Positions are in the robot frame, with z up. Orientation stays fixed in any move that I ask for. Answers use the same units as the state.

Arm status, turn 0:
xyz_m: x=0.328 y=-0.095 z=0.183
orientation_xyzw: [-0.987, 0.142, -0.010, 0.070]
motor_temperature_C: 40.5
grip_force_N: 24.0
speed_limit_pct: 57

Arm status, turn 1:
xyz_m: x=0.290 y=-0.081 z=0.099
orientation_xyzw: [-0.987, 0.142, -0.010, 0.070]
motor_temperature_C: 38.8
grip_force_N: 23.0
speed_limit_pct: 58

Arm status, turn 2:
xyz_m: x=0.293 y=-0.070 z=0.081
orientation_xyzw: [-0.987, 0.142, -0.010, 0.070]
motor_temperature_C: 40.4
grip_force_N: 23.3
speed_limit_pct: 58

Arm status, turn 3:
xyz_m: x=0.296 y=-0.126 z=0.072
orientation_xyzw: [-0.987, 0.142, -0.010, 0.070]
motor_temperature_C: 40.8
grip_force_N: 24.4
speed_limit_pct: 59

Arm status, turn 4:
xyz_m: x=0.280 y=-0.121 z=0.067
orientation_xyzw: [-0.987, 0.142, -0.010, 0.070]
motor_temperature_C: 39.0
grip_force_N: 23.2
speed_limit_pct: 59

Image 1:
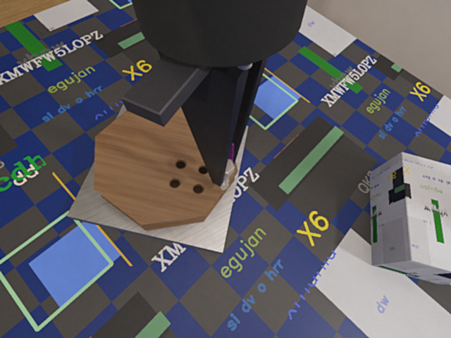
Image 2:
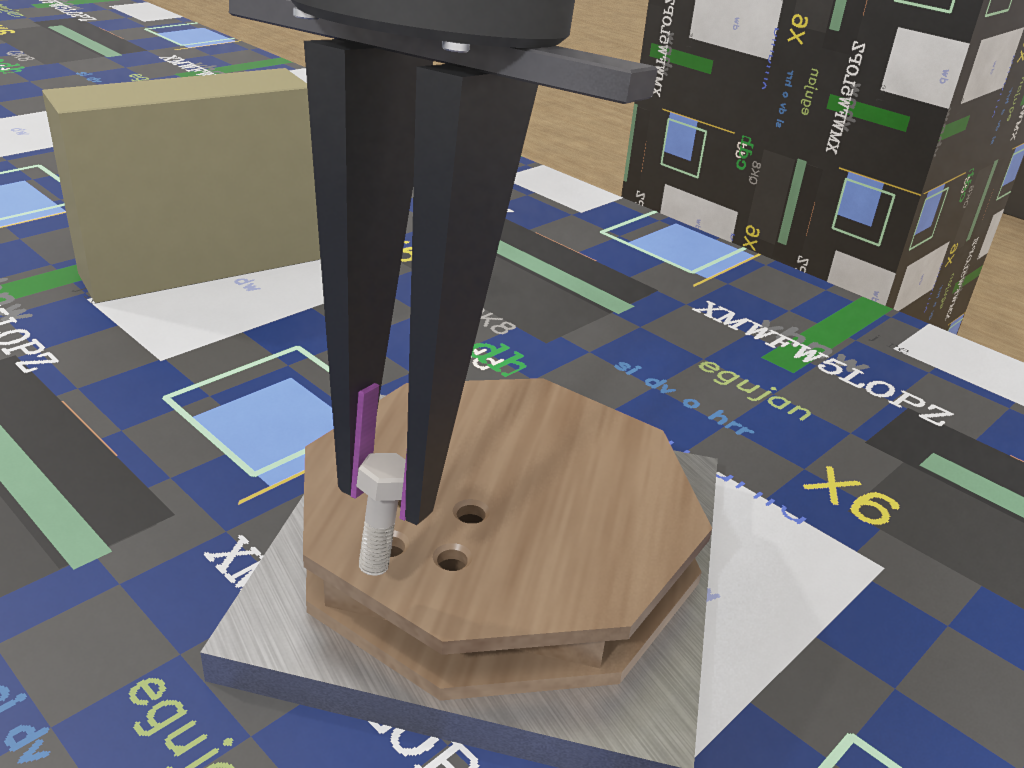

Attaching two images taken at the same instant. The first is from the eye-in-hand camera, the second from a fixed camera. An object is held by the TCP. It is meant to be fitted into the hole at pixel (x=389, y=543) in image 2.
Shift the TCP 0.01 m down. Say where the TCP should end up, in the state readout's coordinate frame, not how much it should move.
x=0.280 y=-0.121 z=0.057
